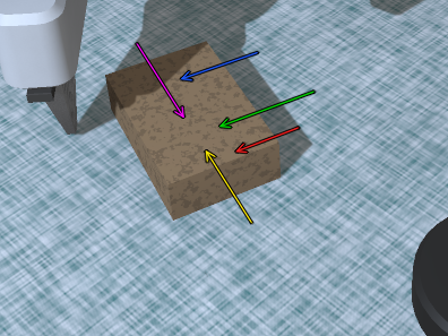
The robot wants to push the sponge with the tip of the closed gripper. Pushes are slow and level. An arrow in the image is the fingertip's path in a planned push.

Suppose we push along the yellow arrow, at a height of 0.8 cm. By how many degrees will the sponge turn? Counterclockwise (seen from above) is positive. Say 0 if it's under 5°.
0
